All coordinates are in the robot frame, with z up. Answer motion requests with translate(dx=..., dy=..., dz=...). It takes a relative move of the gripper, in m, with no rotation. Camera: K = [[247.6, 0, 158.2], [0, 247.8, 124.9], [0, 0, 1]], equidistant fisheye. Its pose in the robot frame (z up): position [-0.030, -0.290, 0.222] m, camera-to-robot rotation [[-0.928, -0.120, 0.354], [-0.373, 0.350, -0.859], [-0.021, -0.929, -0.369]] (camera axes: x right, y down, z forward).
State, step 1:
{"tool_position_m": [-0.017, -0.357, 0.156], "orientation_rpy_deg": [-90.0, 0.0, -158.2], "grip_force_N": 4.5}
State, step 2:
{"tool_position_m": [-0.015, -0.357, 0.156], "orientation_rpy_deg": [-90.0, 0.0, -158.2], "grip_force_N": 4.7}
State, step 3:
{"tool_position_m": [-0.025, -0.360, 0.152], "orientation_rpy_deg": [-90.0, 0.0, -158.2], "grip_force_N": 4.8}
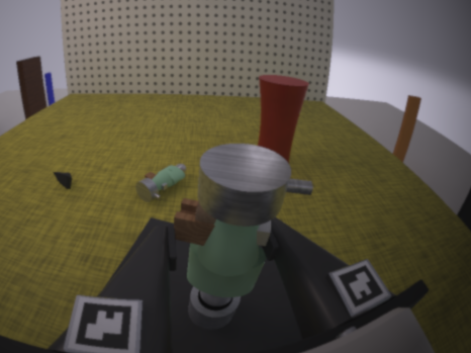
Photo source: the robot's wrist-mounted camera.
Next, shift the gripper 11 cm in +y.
translate(dx=0.000, dy=0.110, dz=0.000)
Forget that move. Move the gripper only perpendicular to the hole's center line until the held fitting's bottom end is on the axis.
translate(dx=0.000, dy=0.000, dz=0.000)
